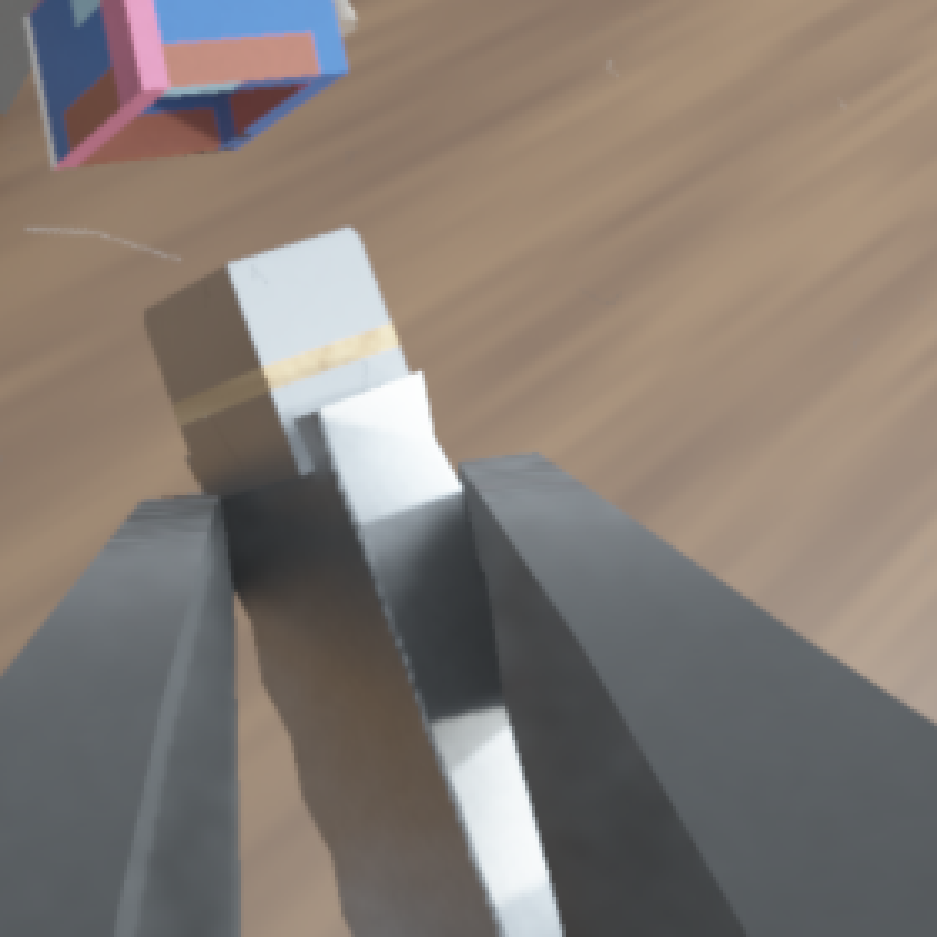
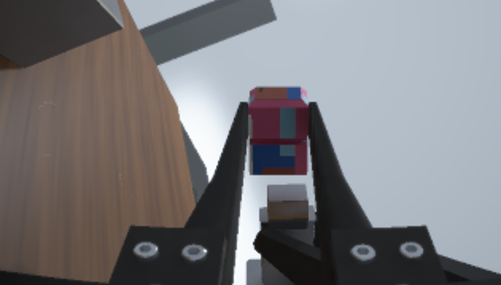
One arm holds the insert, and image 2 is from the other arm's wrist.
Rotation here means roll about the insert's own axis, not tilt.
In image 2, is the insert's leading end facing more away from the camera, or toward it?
toward
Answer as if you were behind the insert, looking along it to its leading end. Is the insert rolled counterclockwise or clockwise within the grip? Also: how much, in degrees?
clockwise, 29 degrees
